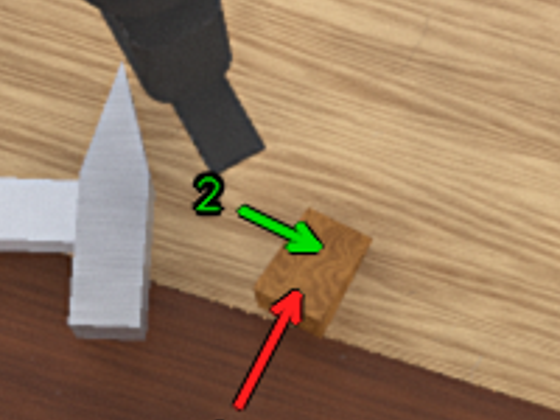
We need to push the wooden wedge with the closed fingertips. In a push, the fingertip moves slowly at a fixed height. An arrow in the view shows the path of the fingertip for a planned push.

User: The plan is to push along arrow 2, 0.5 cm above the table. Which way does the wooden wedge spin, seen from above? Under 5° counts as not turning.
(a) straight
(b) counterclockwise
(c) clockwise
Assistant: c
